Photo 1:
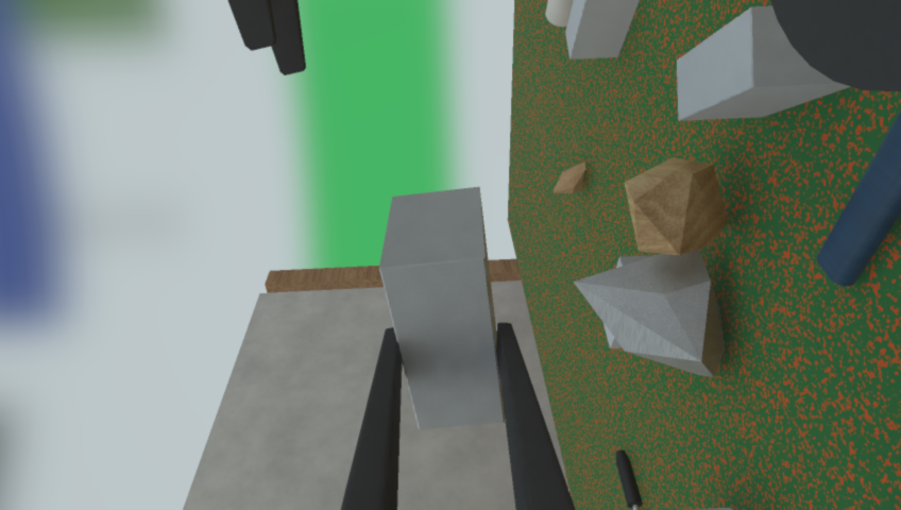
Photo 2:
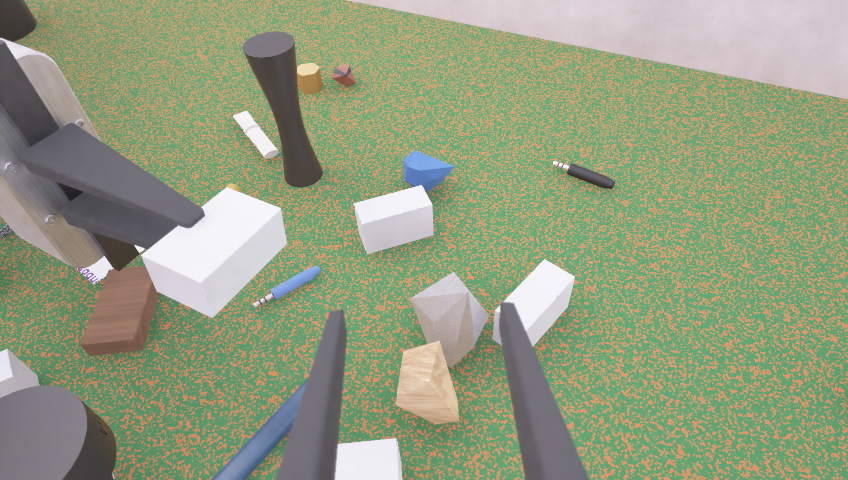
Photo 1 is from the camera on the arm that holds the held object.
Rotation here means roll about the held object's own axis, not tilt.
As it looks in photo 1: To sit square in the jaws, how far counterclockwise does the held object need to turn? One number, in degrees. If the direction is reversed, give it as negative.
-6
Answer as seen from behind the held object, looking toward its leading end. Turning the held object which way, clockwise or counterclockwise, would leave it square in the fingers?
Clockwise
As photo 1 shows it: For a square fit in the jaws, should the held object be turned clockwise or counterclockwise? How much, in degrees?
6 degrees clockwise
